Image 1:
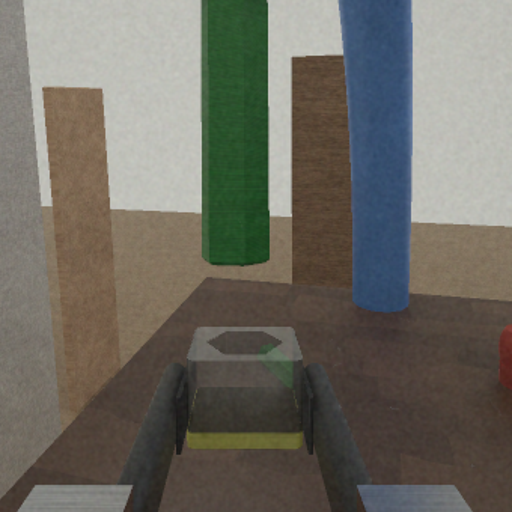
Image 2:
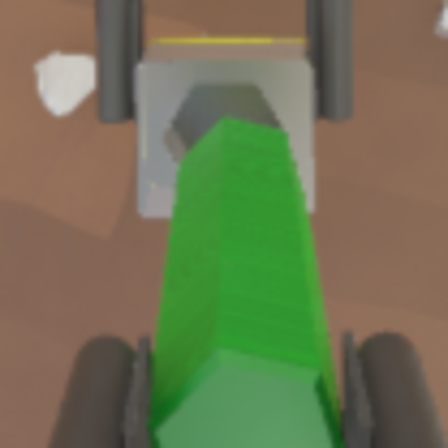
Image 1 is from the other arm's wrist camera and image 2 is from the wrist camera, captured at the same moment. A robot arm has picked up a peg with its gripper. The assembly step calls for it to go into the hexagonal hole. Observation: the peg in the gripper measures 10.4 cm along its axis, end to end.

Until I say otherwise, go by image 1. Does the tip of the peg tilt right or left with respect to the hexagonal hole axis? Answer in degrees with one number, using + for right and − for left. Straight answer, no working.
0.3

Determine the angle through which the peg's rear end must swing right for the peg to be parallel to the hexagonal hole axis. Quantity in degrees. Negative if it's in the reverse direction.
0.3

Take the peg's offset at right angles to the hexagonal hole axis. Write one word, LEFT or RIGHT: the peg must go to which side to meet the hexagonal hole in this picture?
RIGHT

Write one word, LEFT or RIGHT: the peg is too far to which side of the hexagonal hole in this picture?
LEFT

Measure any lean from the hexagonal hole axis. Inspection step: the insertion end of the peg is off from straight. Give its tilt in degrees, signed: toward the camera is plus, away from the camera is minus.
2.1°

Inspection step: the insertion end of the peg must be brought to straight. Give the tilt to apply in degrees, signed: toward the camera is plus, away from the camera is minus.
-2.1°

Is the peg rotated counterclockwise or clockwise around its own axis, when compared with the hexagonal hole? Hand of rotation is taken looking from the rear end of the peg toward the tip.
clockwise

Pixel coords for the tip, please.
(235,261)

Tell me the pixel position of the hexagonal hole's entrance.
(244,342)

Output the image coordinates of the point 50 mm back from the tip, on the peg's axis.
(234,115)

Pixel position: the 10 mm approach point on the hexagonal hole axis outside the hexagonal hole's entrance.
(244,312)

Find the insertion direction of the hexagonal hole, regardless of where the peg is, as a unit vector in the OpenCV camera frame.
[0.00, 1.00, 0.01]

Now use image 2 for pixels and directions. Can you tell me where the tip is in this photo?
(241,175)

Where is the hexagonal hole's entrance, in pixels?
(225,138)

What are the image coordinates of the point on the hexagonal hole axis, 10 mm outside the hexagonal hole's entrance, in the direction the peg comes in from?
(224,150)

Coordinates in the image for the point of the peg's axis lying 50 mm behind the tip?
(243,273)

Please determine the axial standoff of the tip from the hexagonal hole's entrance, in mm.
27 mm

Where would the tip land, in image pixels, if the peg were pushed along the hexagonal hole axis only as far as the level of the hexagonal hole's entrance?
(241,140)

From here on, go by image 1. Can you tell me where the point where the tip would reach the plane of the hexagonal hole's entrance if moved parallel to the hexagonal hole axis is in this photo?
(235,341)
